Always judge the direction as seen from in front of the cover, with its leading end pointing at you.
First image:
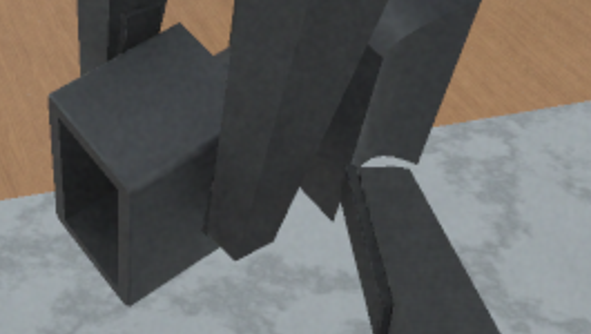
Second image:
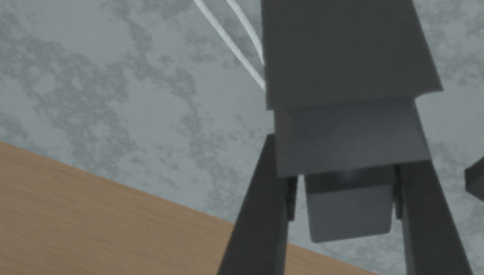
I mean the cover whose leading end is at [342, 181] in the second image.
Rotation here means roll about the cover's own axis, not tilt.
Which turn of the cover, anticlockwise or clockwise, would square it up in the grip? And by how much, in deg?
8 degrees anticlockwise
